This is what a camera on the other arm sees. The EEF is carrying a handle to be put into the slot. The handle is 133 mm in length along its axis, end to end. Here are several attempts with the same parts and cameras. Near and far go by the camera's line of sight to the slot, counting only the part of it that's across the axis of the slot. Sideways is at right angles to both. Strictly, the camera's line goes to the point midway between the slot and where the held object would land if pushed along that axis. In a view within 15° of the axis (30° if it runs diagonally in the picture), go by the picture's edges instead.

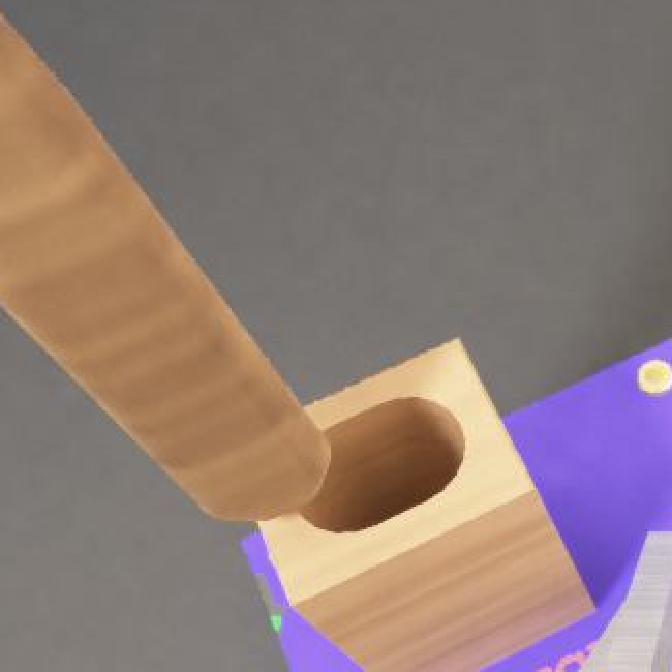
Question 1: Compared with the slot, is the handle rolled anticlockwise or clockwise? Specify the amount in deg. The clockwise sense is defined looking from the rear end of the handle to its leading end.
Anticlockwise, 0.5°
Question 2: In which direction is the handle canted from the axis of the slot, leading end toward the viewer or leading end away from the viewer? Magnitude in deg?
Toward, 5.8°

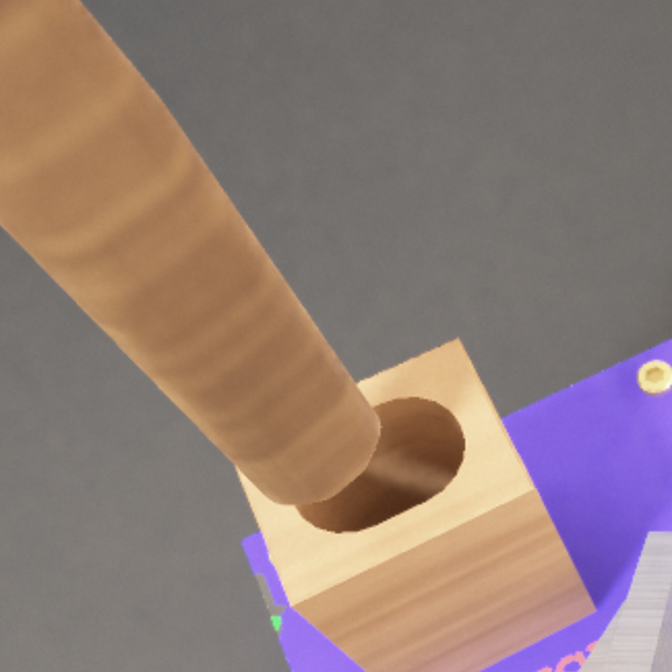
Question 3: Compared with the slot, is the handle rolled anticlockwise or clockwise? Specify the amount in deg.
Anticlockwise, 18.7°
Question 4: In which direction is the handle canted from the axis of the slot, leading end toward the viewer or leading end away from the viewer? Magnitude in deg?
0.0°

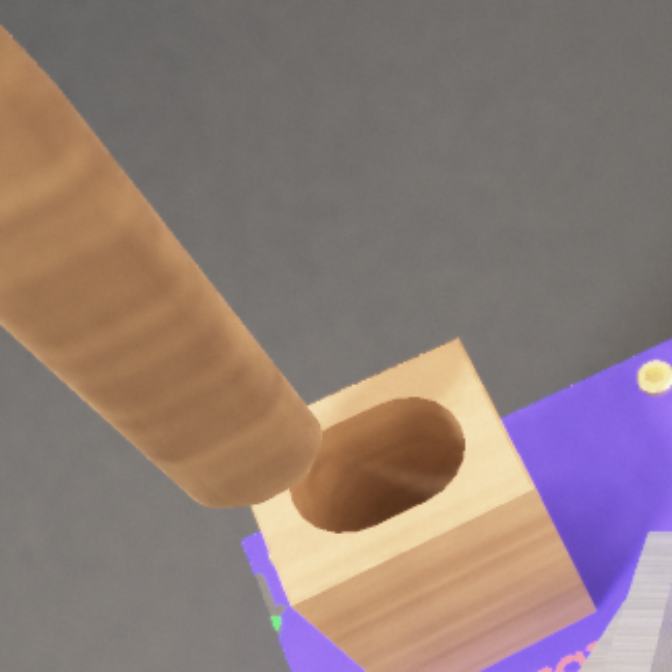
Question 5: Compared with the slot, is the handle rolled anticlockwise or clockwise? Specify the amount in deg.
Anticlockwise, 4.6°
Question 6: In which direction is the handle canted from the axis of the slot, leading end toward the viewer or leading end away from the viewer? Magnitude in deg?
0.0°

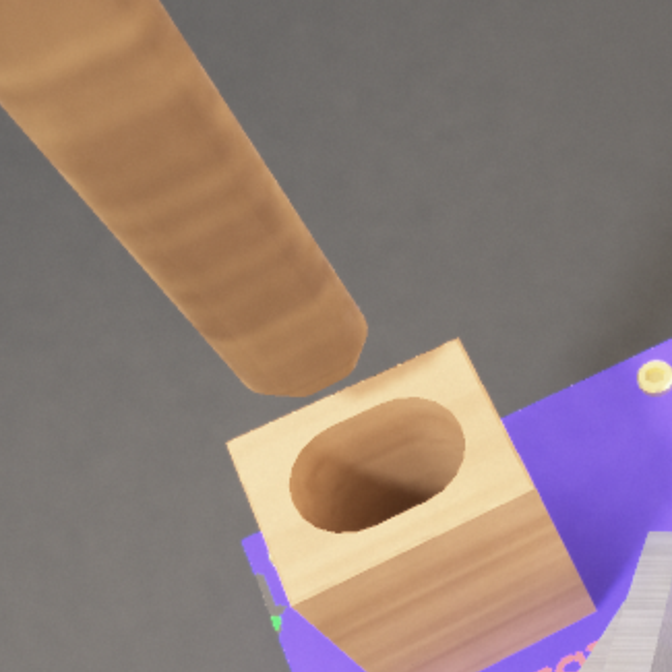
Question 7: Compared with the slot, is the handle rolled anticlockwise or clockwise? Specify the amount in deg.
Anticlockwise, 3.1°
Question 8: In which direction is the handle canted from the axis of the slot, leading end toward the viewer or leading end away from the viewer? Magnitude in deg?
Toward, 2.5°

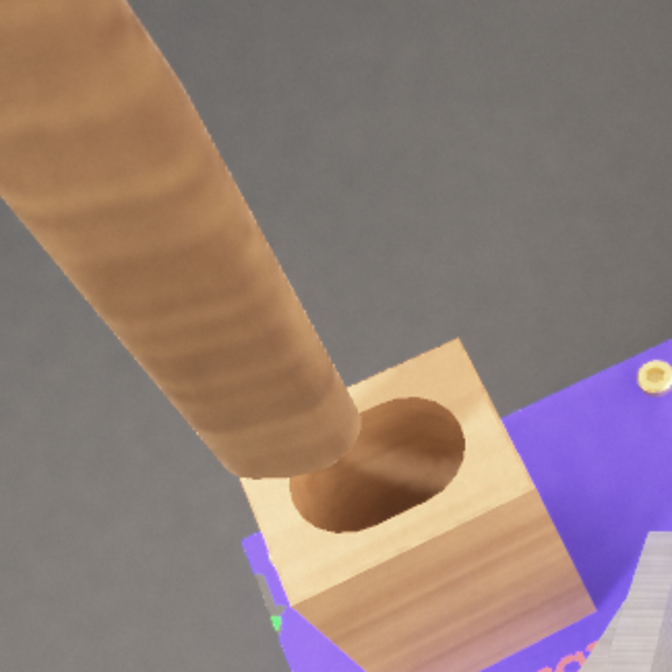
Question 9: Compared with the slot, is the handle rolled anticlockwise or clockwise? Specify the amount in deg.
Clockwise, 10.0°
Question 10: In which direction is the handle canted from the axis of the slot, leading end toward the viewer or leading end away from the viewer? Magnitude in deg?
Away, 4.5°

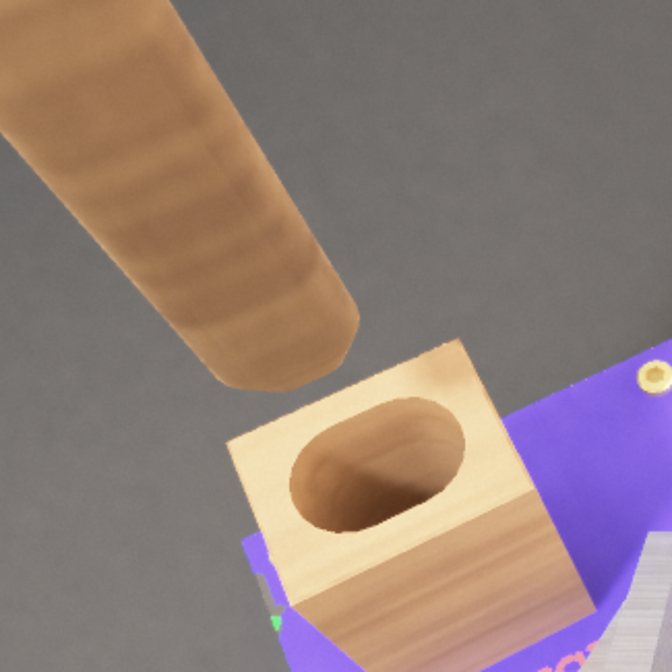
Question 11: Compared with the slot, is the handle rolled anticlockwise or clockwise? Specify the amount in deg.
0.0°
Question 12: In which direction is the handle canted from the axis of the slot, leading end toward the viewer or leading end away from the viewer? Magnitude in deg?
0.0°
